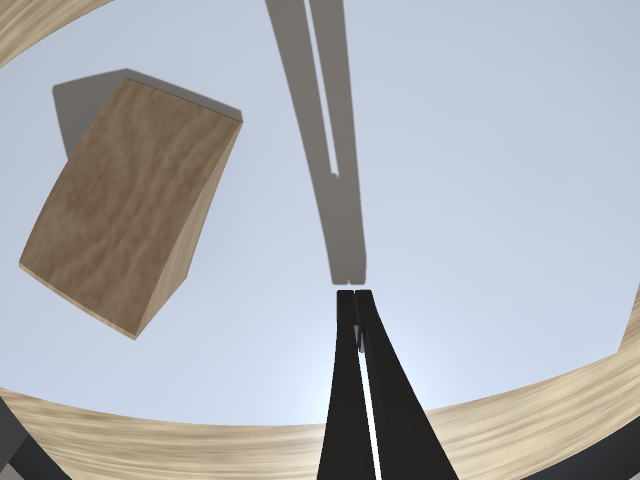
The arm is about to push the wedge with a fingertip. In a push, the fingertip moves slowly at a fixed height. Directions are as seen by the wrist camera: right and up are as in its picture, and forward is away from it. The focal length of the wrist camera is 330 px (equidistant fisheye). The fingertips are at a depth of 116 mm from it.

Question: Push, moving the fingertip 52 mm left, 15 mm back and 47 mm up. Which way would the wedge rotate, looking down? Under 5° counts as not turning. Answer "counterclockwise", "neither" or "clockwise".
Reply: counterclockwise

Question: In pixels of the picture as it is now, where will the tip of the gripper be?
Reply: (198, 166)
